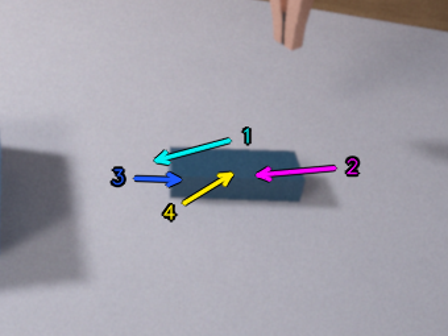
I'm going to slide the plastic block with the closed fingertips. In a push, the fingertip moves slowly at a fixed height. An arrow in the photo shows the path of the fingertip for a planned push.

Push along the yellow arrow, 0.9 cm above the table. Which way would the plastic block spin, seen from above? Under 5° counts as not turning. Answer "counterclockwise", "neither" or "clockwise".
clockwise
